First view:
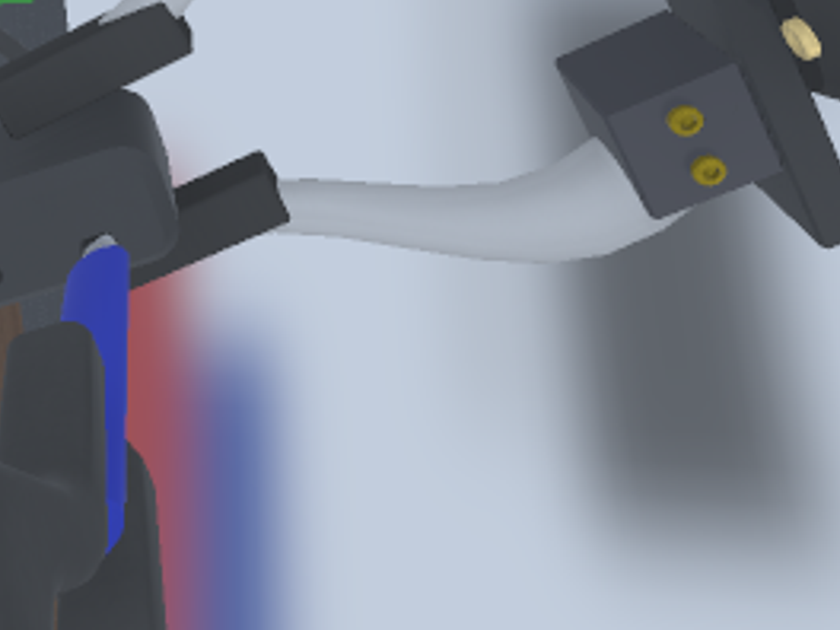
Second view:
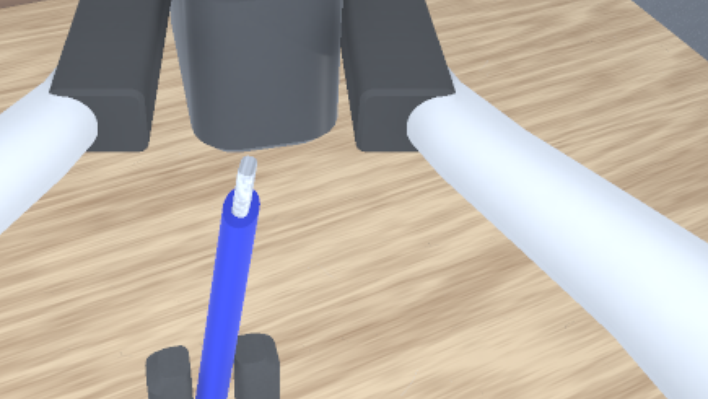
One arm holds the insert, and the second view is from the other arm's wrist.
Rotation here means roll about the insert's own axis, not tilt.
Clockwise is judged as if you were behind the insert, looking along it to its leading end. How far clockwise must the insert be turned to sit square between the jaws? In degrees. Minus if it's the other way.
21
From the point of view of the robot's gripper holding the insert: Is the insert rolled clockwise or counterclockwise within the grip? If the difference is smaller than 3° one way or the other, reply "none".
Counterclockwise
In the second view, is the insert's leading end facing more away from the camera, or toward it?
Toward
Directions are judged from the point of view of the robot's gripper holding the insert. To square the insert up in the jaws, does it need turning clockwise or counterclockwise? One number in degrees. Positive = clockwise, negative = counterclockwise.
21
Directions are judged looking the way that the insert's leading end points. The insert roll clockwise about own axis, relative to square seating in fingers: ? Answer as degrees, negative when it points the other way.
-21
